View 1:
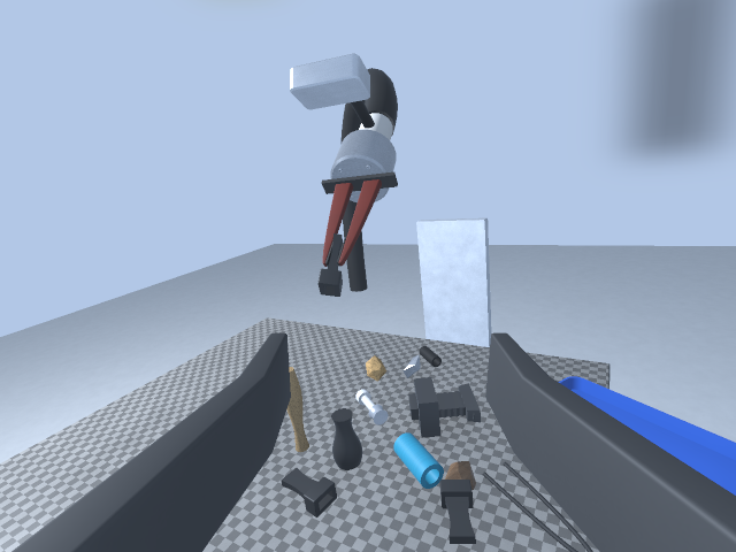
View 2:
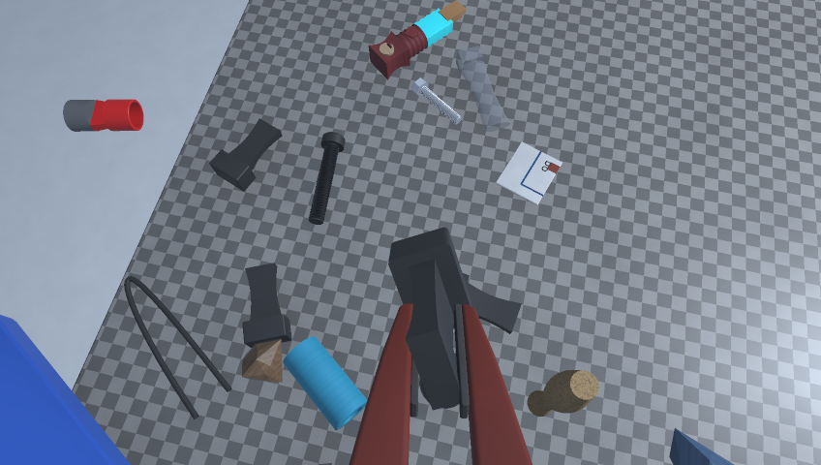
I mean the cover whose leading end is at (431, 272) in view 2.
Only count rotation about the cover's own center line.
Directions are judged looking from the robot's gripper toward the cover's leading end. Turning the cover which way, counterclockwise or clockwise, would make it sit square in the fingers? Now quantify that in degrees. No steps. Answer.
clockwise, 19°
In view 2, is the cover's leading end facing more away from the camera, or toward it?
away
